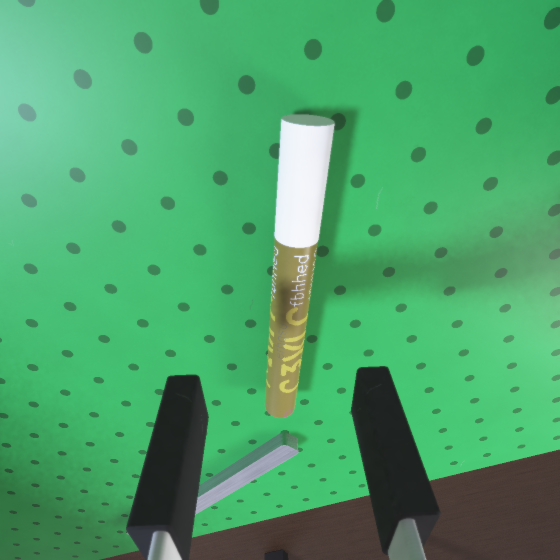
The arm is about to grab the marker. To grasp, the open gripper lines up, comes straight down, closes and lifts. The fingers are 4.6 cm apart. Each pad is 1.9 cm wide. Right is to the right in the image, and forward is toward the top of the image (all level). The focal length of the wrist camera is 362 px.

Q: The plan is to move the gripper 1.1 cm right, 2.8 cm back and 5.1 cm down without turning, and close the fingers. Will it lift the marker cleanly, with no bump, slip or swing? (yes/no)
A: yes

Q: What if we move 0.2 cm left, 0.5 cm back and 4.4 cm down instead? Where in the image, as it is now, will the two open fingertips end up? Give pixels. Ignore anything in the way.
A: (215, 315) and (325, 310)

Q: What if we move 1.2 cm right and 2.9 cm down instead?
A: (248, 330) and (370, 325)

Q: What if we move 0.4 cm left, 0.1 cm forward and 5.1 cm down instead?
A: (211, 294) and (320, 289)

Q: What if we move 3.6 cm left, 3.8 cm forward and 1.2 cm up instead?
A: (9, 336) and (220, 327)

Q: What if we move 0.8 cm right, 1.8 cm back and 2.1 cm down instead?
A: (238, 379) and (356, 374)

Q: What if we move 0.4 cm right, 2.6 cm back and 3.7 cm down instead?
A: (232, 363) and (338, 358)

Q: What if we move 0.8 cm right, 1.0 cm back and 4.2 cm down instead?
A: (241, 328) and (350, 323)
